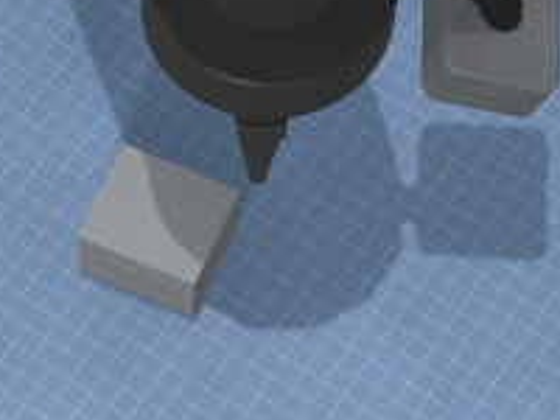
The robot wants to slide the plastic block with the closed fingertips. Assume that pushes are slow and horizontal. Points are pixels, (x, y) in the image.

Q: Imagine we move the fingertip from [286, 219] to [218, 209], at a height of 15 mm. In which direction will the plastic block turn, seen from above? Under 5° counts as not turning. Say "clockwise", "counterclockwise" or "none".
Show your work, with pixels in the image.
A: In the image, it goes mostly left.
The center of mass is at [159, 231].
The push's line passes above the center of mass.
Pushing left, above the center of mass, turns it counterclockwise.
Answer: counterclockwise
